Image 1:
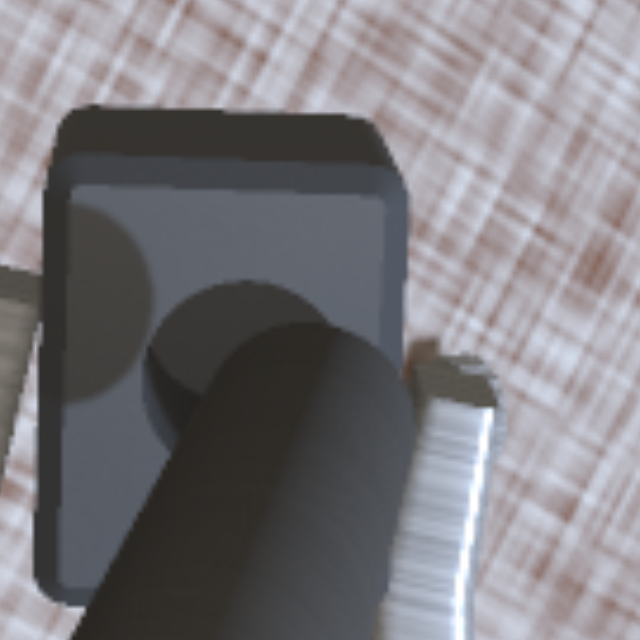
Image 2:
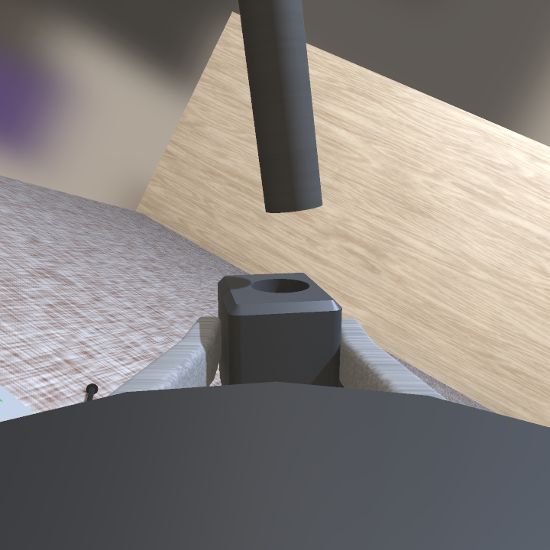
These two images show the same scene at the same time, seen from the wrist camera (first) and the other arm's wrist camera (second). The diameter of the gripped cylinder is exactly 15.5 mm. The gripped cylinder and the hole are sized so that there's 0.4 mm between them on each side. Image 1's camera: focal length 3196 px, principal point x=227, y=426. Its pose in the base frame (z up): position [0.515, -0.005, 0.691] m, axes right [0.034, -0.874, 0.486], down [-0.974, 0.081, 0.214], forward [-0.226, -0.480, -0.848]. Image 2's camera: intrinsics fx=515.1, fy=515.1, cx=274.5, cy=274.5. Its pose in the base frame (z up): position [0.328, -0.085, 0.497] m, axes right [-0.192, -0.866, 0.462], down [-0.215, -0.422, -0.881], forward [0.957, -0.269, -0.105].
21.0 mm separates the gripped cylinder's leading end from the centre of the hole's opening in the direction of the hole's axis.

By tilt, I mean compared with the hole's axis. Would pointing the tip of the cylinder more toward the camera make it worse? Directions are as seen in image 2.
No

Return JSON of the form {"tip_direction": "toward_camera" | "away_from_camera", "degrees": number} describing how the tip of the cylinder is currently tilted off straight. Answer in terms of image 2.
{"tip_direction": "away_from_camera", "degrees": 2}

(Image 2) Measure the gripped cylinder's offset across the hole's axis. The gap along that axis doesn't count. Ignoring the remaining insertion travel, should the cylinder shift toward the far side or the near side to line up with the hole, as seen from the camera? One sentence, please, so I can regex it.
It should shift toward the near side.

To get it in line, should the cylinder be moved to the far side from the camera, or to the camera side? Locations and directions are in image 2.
To the camera side, 2 mm.

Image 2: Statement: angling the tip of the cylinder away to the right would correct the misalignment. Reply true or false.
false

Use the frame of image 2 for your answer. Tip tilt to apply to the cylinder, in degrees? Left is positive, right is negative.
+7°

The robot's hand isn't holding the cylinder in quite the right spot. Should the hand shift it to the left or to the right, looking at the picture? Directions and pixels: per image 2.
It should shift it to the left.

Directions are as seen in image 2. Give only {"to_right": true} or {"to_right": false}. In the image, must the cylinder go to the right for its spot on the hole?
{"to_right": false}

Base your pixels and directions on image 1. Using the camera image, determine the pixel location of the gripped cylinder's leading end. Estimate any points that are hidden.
x=308, y=428

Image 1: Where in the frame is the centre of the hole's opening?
x=244, y=382

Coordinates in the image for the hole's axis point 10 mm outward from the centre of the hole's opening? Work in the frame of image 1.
x=248, y=411

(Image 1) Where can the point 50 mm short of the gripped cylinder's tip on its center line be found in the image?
x=232, y=626

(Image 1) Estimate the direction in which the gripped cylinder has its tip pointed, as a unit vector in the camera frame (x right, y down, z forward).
[0.11, -0.22, 0.97]

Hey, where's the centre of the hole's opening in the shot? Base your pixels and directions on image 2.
x=280, y=285

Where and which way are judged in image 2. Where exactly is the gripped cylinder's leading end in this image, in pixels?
x=294, y=207

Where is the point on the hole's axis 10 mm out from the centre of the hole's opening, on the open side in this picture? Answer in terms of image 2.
x=280, y=249

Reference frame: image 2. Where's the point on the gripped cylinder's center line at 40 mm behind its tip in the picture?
x=275, y=49

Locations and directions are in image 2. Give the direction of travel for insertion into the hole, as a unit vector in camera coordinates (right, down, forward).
[0.00, 0.98, 0.22]

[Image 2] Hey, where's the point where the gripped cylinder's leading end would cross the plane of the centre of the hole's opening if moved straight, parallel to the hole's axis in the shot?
x=293, y=283

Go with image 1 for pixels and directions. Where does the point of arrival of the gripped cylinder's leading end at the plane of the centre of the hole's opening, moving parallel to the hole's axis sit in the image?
x=295, y=367

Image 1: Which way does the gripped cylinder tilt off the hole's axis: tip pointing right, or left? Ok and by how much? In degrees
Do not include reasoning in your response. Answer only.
right, 8°

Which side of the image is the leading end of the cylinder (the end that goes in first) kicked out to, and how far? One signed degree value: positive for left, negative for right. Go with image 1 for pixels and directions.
-8°
